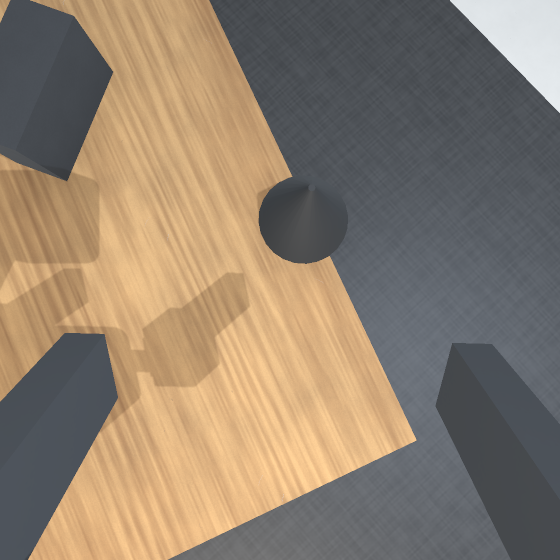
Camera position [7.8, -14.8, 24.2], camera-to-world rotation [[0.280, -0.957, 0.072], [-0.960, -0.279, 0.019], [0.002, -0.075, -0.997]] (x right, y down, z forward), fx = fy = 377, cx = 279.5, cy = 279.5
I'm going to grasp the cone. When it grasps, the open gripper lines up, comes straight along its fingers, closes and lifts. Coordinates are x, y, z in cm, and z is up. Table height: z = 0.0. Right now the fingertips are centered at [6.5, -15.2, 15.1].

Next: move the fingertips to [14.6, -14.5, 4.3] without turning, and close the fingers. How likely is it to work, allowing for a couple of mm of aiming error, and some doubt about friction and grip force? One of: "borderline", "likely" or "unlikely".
likely
